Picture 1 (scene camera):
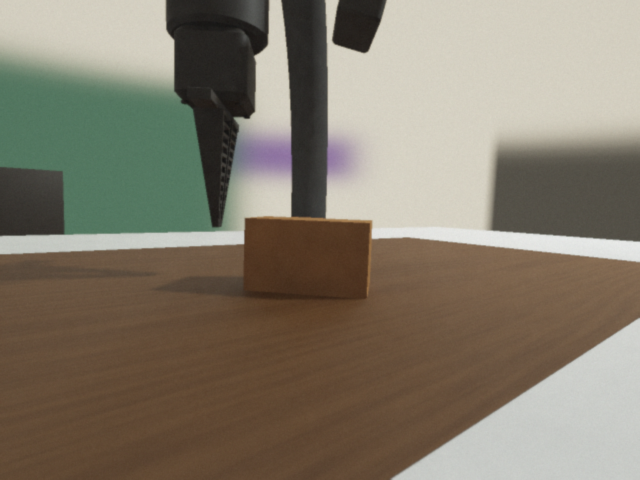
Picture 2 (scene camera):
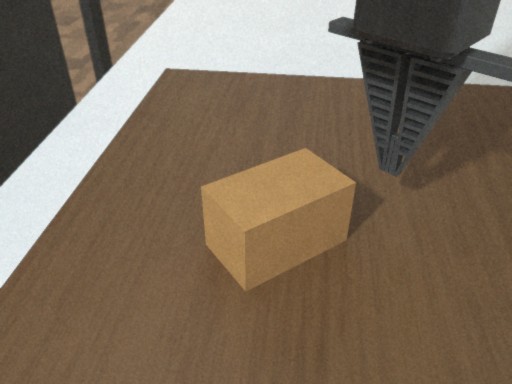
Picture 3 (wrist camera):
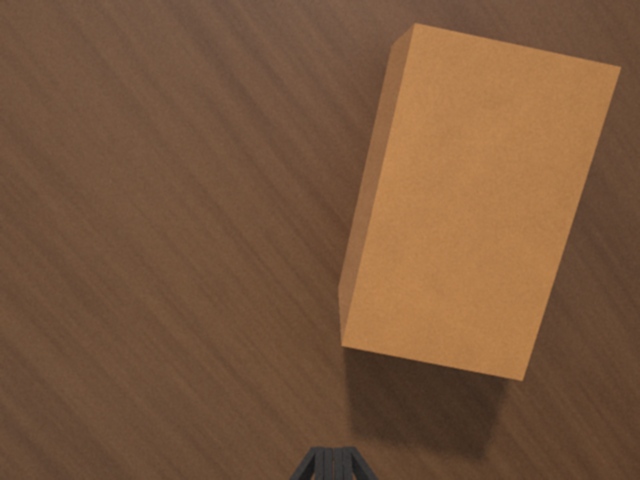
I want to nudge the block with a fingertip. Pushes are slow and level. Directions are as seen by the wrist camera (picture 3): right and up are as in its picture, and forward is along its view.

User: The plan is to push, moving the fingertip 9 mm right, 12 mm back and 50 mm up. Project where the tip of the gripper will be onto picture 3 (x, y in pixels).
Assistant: [371, 257]

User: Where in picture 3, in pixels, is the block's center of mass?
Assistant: [451, 199]

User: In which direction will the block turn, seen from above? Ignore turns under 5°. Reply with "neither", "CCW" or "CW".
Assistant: CW

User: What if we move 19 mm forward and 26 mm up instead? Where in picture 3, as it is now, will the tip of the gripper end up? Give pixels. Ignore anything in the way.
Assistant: [331, 337]

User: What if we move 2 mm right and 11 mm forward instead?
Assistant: [340, 437]

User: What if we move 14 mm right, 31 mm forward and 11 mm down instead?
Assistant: [377, 450]

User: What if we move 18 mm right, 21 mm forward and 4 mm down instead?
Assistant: [392, 440]

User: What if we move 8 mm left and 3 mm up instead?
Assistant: [303, 440]
